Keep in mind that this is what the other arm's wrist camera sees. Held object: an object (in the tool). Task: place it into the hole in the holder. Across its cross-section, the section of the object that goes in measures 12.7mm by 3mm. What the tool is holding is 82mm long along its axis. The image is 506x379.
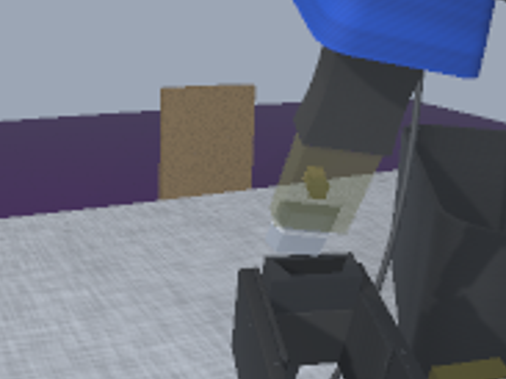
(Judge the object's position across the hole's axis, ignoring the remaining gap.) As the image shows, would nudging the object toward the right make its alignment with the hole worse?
No

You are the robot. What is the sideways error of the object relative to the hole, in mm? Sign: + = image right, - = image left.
-4 mm

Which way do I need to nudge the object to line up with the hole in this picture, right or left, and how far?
Right, 4 mm

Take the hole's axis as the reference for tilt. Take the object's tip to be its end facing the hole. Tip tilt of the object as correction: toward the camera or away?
As correction, the tip should be tilted 3.4° toward the camera.

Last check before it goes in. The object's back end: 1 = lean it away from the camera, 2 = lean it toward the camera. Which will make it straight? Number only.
1

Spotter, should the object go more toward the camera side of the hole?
Yes

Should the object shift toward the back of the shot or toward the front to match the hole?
Toward the front

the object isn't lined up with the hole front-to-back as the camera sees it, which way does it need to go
forward, toward the camera

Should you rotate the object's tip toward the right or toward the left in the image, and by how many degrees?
Toward the right, 10.6°

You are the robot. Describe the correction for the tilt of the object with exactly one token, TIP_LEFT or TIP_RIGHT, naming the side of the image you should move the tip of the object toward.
TIP_RIGHT
